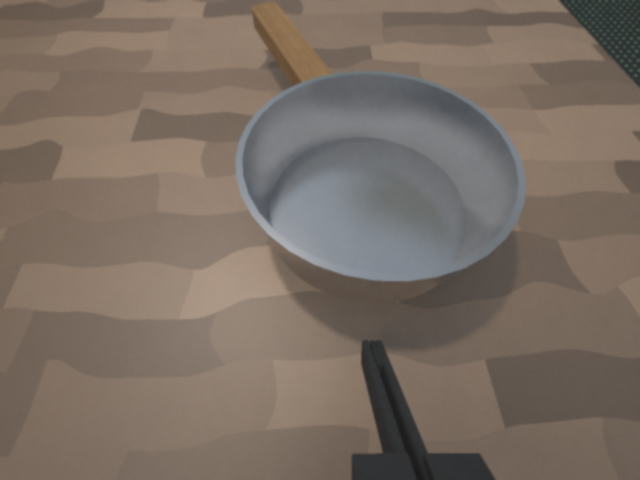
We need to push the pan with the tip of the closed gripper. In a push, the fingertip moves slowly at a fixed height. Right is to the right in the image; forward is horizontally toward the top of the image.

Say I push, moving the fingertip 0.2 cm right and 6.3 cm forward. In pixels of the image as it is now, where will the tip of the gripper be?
(365, 234)

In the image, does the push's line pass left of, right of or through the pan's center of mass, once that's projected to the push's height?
Through it

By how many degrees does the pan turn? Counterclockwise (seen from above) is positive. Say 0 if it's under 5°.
0

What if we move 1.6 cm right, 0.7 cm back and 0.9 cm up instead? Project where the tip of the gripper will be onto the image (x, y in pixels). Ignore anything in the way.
(414, 366)
